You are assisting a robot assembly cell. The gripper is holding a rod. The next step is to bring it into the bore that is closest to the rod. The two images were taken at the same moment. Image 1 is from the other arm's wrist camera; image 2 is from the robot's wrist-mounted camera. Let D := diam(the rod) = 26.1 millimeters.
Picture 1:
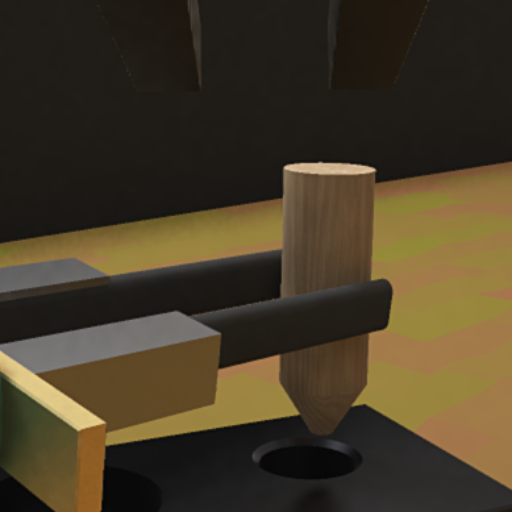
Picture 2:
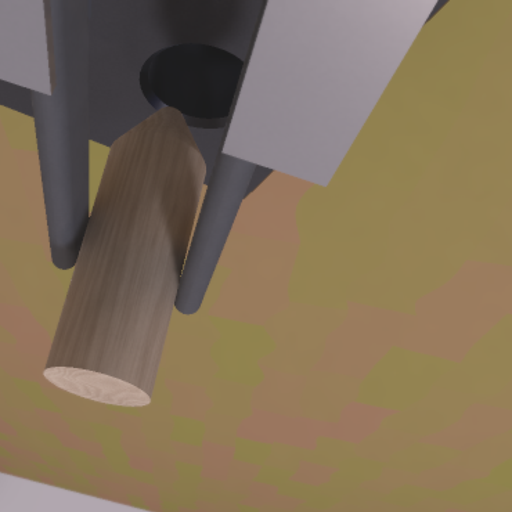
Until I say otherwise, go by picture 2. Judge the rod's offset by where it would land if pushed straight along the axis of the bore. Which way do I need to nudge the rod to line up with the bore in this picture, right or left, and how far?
Right, 5.7 mm
